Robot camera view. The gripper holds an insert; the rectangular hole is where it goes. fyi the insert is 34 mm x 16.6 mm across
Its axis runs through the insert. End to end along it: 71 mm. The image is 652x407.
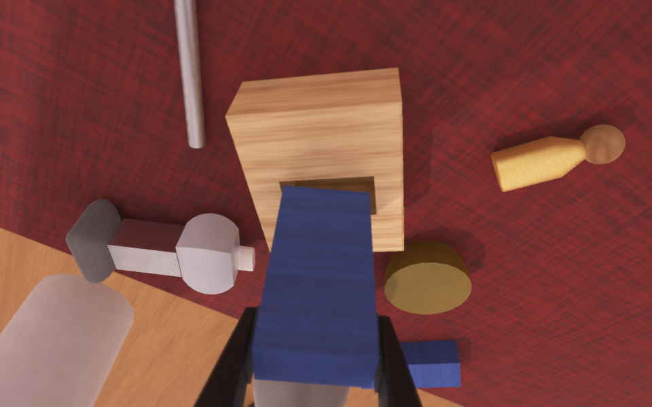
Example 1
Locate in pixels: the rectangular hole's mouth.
[328, 198]

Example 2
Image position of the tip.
[325, 204]

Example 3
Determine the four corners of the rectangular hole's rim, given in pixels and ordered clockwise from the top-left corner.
[278, 181], [374, 176], [376, 214], [288, 218]

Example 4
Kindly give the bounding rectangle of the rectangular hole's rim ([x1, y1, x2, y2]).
[278, 176, 376, 218]

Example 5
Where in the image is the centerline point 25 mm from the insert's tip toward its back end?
[322, 249]

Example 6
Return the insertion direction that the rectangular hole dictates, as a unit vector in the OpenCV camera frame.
[0.08, -0.67, 0.74]

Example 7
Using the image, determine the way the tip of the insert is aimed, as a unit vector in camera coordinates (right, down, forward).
[0.04, -0.65, 0.76]

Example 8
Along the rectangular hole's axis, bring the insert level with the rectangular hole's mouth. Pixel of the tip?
[325, 201]

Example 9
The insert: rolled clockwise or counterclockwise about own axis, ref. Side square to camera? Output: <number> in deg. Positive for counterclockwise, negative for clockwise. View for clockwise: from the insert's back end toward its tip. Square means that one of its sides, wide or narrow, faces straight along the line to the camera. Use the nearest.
-1

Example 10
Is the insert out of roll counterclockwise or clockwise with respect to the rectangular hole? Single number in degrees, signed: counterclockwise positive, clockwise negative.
-12

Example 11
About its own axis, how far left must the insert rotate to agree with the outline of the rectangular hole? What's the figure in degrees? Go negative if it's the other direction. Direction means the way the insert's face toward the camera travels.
+12

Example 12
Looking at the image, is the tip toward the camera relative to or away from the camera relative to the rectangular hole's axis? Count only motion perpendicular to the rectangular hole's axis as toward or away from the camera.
Away

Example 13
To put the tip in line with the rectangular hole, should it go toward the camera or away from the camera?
Toward

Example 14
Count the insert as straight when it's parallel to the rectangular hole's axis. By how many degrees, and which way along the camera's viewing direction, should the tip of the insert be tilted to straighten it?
2° toward the camera

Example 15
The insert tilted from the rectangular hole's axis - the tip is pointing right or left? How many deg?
Left, 2°

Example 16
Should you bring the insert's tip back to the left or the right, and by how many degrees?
The right, 2°

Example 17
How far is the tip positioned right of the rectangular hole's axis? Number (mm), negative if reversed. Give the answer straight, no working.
-1.2

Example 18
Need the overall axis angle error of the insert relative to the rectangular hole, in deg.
3°
